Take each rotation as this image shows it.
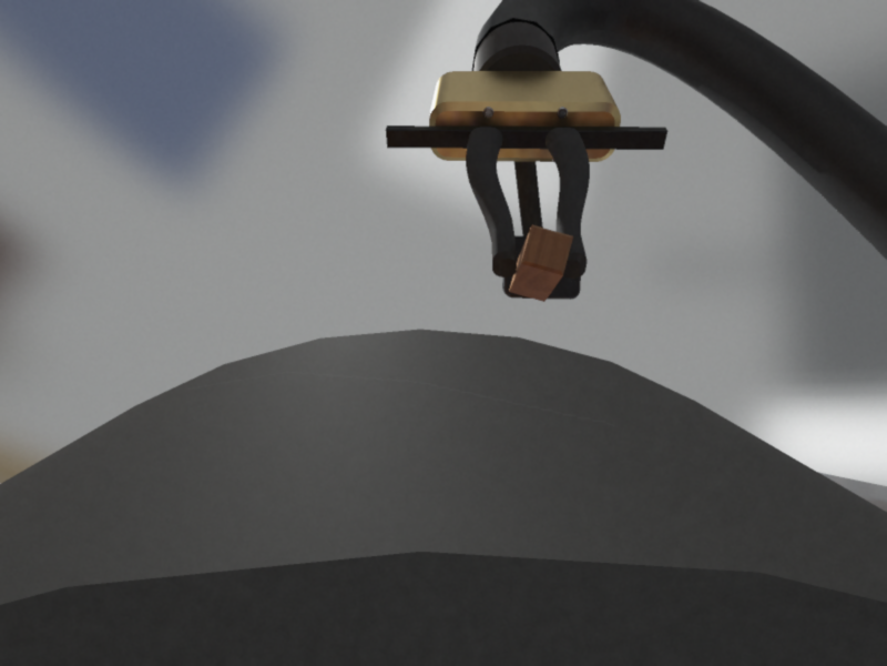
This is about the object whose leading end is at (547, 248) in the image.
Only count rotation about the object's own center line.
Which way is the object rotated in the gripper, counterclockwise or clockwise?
Clockwise
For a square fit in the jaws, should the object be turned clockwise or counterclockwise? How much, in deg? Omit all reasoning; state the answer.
14° counterclockwise
